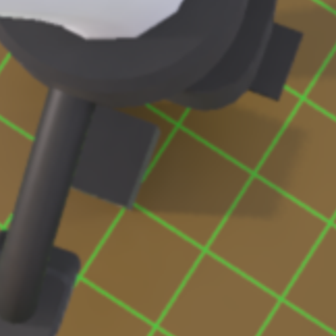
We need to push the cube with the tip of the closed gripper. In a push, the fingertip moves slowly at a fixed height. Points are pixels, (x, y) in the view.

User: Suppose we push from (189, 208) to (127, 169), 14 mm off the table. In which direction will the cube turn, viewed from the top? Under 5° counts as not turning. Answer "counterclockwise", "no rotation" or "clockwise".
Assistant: no rotation
